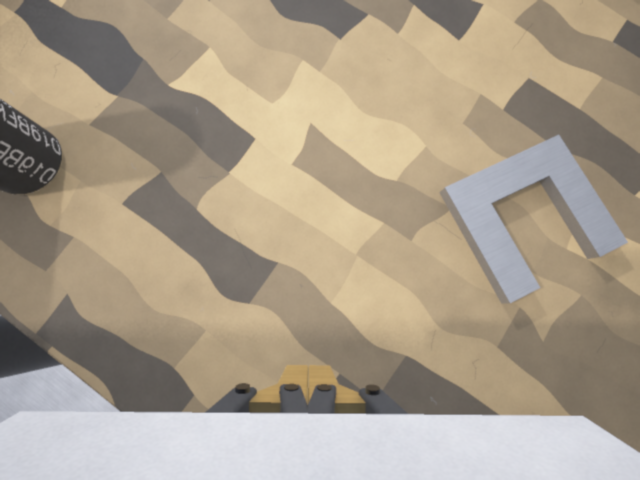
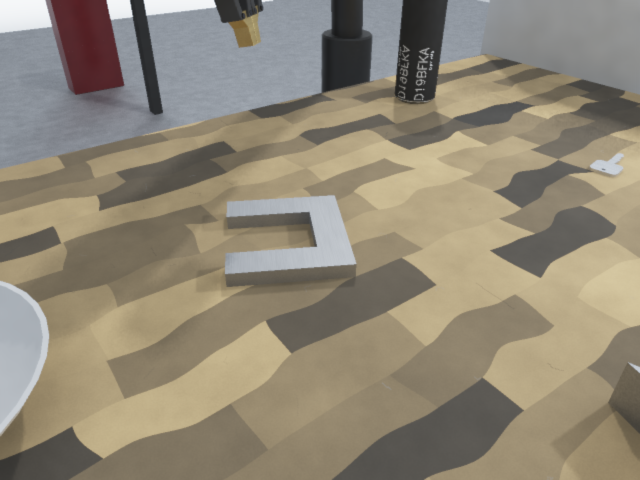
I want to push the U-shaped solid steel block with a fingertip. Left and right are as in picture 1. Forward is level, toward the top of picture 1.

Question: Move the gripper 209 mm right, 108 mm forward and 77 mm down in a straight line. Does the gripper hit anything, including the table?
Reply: No.
